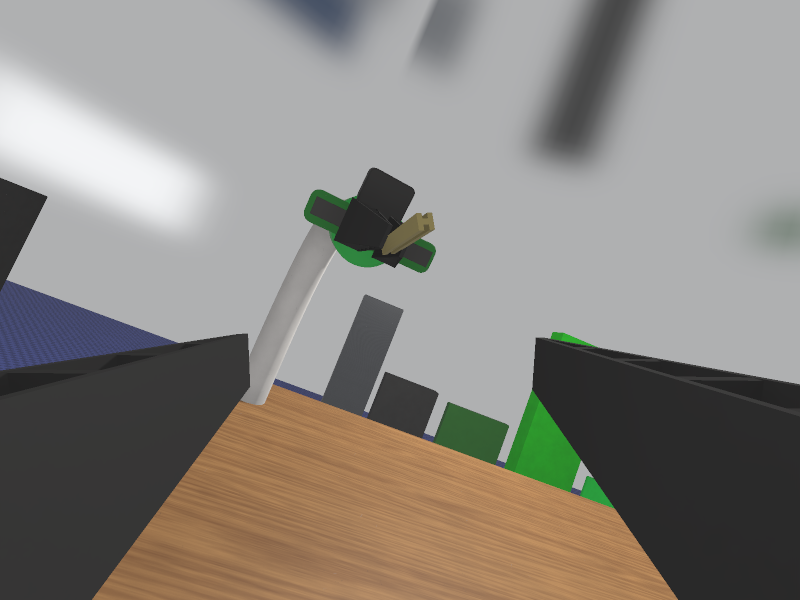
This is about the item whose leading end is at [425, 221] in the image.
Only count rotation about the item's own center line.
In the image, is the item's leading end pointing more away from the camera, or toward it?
Toward
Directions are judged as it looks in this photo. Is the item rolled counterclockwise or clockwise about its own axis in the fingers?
Counterclockwise
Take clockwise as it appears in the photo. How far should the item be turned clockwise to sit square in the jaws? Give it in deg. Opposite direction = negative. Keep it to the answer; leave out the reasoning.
30
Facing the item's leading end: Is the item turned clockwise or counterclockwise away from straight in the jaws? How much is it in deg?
30° counterclockwise
